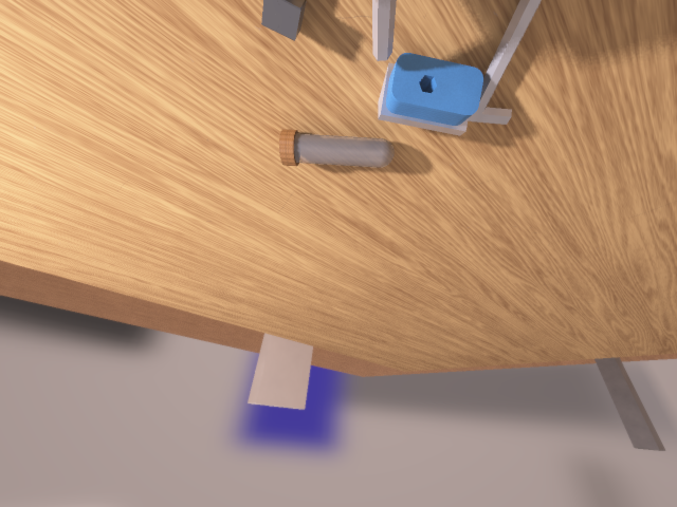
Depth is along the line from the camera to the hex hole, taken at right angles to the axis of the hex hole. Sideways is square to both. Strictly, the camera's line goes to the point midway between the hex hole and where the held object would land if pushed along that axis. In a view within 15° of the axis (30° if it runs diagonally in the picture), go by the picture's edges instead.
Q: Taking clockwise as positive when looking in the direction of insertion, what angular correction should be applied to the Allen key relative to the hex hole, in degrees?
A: 6°
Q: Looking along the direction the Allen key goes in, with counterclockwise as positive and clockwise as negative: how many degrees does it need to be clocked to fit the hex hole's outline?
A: -6°
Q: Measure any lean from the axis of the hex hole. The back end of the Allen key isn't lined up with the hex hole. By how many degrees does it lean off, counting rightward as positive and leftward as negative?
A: -15°
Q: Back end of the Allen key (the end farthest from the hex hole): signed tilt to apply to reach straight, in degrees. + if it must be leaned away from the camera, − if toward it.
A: -2°
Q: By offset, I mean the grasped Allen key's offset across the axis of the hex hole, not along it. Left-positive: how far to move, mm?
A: -28 mm
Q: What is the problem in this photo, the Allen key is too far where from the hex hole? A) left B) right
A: A
